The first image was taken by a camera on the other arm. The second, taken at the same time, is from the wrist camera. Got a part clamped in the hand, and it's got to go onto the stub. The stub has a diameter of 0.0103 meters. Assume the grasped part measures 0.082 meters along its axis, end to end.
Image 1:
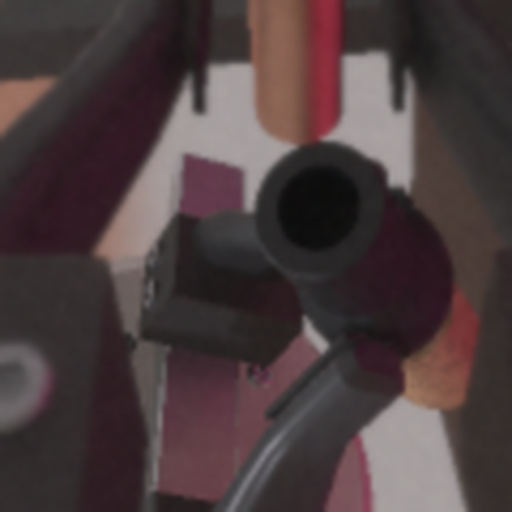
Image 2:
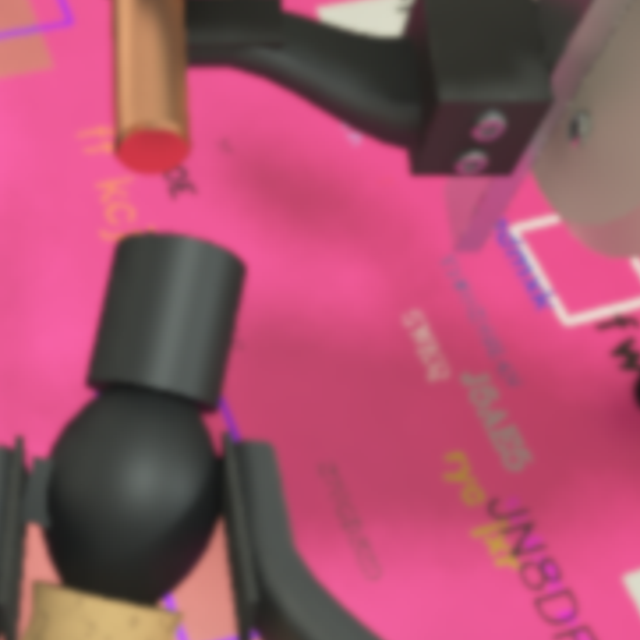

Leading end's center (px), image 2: (181, 256)
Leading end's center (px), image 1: (318, 206)
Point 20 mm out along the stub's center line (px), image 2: (158, 283)
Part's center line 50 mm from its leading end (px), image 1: (402, 310)
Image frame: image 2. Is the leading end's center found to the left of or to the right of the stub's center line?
Right
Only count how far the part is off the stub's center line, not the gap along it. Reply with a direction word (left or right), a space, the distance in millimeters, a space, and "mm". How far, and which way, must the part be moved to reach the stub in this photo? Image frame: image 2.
left 3.0 mm
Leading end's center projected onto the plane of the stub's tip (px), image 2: (176, 162)
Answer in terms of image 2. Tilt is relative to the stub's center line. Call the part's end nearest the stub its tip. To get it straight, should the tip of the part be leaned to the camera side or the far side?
Lean it 15° to the far side.
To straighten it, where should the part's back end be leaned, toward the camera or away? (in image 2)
It should be leaned toward the camera.
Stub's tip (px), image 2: (152, 152)
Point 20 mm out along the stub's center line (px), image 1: (300, 208)
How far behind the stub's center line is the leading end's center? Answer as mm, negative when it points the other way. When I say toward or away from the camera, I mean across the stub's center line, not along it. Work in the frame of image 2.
+2.4
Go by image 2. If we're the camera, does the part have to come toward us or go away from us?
toward us
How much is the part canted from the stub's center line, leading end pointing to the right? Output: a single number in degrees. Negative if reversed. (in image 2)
+14
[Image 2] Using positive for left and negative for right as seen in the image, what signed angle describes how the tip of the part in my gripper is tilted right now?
-14°
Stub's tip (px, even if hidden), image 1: (299, 111)
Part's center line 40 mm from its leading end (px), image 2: (114, 568)
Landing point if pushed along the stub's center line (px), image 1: (318, 133)
